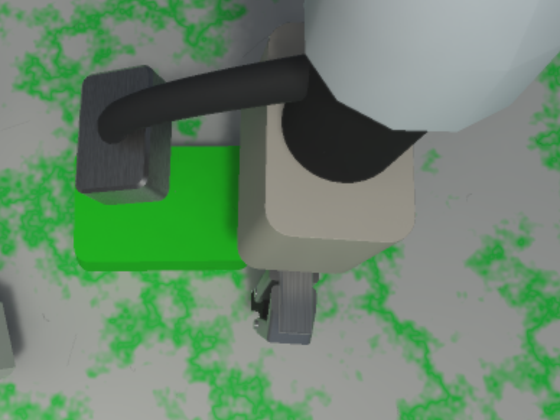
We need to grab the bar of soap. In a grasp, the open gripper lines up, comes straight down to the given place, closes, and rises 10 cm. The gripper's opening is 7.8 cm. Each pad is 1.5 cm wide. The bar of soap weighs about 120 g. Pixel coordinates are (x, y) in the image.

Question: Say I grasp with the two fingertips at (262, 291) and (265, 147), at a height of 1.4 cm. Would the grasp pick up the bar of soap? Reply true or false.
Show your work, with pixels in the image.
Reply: Way in: clear.
The fingers overlap it by 1.3 cm from their tips.
They only catch its edge, so the first finger pushes it aside.
Answer: false
